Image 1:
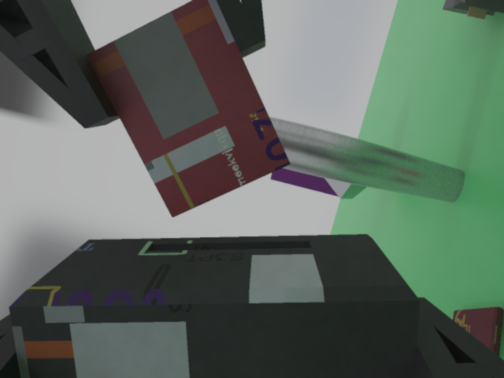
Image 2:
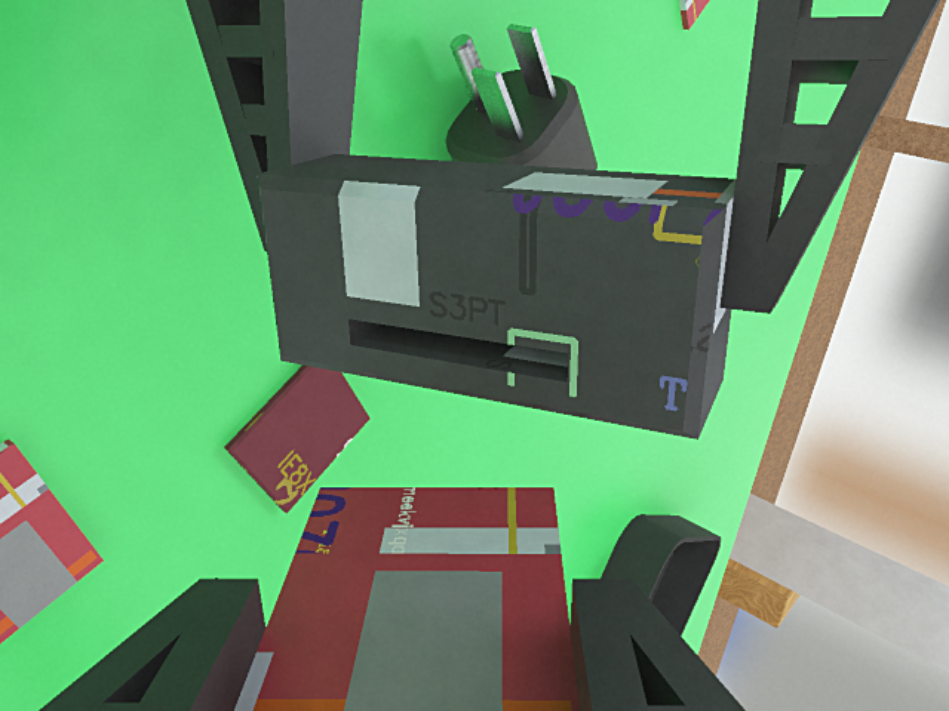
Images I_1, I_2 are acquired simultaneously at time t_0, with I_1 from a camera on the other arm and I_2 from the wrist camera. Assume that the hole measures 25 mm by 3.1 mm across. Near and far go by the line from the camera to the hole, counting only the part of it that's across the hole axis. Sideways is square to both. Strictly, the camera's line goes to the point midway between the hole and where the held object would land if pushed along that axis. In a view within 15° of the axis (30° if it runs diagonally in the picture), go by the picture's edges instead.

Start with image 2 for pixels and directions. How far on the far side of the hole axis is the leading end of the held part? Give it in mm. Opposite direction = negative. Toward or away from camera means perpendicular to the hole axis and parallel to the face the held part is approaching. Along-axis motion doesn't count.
10.0
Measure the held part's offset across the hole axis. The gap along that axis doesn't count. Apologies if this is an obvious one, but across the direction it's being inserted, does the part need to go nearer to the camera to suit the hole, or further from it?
nearer
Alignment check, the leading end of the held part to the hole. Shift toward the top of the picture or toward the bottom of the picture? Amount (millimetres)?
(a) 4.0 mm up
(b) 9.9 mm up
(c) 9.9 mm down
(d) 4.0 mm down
b
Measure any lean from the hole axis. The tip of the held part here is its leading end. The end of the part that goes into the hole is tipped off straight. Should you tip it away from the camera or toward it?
toward
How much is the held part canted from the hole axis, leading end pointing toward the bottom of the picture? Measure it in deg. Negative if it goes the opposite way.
-17
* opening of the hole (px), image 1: x=229, y=245
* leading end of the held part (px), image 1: x=231, y=190
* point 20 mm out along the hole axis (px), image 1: x=223, y=114
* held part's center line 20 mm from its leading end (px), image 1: x=181, y=89
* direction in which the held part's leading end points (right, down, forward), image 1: [0.42, 0.89, 0.19]
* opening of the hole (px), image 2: x=452, y=349
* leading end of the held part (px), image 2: x=437, y=495
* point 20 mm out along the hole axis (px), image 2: x=341, y=435
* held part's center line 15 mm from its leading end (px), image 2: x=424, y=591
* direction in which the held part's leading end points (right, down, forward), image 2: [0.02, -0.40, 0.92]
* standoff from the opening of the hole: 5.7 mm
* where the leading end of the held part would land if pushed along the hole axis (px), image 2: x=461, y=468
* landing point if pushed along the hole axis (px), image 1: x=232, y=220
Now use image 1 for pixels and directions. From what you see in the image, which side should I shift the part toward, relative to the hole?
The left
